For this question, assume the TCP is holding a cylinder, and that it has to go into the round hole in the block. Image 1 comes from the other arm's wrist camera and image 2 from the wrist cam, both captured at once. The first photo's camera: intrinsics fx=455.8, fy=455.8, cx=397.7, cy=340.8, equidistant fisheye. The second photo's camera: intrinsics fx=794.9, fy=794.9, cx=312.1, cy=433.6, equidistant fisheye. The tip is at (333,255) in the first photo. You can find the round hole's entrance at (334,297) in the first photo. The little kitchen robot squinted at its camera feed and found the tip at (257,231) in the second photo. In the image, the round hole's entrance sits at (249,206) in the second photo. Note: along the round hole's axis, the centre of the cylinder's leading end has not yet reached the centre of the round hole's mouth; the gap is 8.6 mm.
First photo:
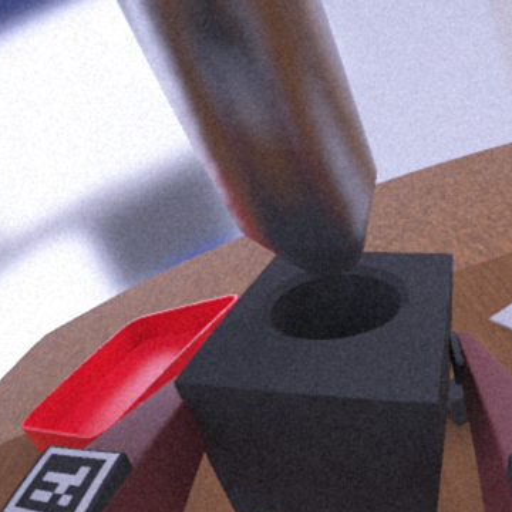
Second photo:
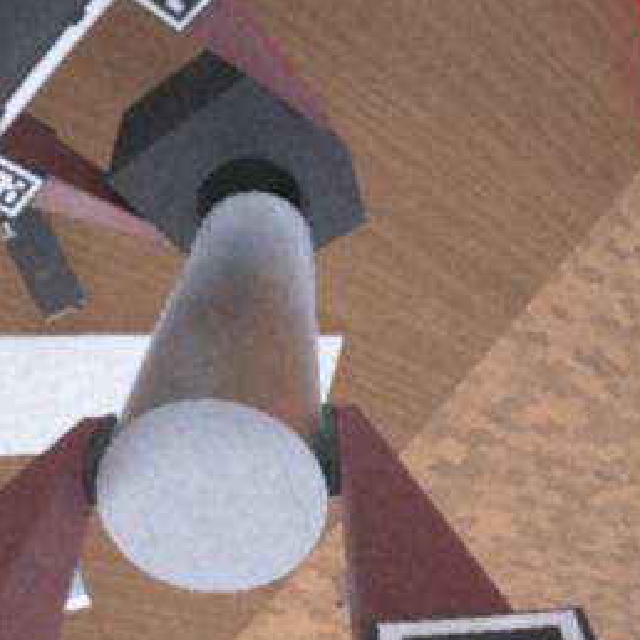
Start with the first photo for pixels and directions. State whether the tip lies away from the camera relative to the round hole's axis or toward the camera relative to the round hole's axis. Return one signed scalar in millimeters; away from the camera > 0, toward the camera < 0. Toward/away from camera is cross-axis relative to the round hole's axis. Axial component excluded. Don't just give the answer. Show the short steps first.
The first photo: tip at (333,255), round hole at (334,297)
The second photo: tip at (257,231), round hole at (249,206)
Let g be the gap along the axis, d the offset away from the first photo's camera, and s the offset to the right in the first photo
s ≈ 1.0 mm
In the first photo it looks 9.1 mm out along the axis: 0.88 g + 0.48 d = 9.1
In the second photo it looks 1.9 mm across the axis (right is positive): 0.81 d - 0.58 s = 1.9
Solving: g = 8.7 mm, d = 3.1 mm
So: 3.1
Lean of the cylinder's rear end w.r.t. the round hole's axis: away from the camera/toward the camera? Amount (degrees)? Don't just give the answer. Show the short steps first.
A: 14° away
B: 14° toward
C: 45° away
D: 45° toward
If it were straight, the cylinder would be seen about 67° from end-on
It's seen about 53° from end-on
Its rear end leans 67 - 53 = 14° toward the camera, so its tip points away from the camera
So: B
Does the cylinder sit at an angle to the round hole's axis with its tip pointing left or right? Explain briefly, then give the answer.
Tip at (333,255)
50 mm back along its center line: (238,39)
If it were straight, that would be at (310,19)
The difference has a component of 68.6 px left
At about 5.74 px/mm, that's 68.6 / 5.74 = 12.0 mm
Its rear end leans asin(12.0 / 50) = 14° that way, so its tip points right
So: right
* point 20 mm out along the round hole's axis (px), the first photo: (323,211)
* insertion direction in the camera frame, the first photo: [0.04, 0.82, 0.57]
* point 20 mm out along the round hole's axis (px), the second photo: (250,248)
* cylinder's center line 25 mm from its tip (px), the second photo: (252,257)
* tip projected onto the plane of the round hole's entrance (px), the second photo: (256,213)
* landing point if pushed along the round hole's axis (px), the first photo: (337,290)
